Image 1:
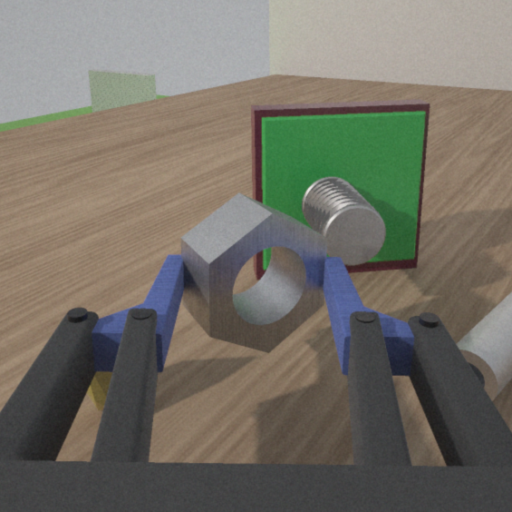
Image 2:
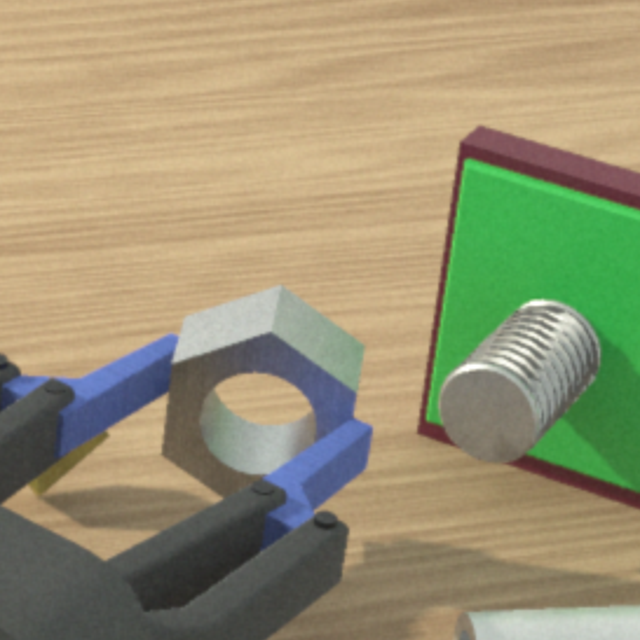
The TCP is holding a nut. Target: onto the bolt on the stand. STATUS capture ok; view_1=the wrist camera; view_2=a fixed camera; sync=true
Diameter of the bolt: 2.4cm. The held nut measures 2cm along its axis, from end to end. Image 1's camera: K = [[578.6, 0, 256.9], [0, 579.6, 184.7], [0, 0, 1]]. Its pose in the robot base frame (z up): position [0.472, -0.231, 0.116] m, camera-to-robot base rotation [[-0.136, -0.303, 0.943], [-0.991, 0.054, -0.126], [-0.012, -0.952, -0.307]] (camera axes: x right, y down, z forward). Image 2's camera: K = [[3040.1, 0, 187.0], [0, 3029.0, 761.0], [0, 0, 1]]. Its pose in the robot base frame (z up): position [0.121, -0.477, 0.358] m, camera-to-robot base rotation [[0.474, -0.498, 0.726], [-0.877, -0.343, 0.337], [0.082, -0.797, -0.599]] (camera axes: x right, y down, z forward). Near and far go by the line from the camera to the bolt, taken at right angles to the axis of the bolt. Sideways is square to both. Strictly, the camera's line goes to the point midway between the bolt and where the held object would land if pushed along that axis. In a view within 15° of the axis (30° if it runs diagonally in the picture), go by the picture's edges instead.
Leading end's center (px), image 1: (238, 259)
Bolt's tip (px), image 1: (355, 236)
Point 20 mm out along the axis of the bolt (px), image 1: (373, 260)
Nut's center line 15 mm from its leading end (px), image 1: (261, 278)
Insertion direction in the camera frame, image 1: [-0.14, -0.30, 0.94]
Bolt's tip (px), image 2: (486, 415)
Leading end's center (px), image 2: (268, 375)
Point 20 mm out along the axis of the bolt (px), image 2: (448, 455)
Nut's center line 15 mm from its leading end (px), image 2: (260, 411)
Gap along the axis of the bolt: 17.6 mm
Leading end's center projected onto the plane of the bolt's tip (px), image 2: (305, 343)
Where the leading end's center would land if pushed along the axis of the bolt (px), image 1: (232, 237)
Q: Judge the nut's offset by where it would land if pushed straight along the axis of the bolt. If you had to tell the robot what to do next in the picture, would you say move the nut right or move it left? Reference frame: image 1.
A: I'd say move it right.
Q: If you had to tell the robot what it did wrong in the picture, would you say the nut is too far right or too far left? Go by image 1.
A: I'd say it's too far left.
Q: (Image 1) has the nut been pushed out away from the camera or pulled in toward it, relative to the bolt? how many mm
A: pulled in toward the camera, 21.1 mm
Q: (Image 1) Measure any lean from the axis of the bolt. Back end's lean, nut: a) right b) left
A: a
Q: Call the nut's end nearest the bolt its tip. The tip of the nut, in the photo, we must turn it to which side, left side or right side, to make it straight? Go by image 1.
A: right
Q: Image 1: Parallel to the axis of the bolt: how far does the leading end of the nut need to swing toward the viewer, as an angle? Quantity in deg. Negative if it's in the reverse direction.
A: -10
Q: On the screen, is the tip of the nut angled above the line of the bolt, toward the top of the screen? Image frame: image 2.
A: Yes
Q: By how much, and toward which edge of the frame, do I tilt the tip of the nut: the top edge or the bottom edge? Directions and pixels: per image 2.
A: 18° toward the bottom edge
